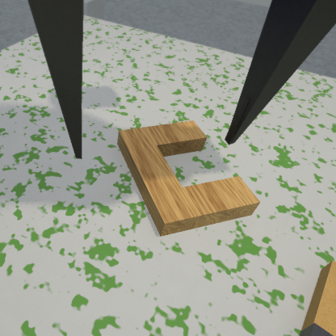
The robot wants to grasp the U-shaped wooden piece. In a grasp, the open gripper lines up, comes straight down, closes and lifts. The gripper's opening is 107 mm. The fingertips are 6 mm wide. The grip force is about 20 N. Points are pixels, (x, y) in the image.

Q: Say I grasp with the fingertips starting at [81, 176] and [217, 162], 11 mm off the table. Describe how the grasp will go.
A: It's held firmly, and lifts cleanly.
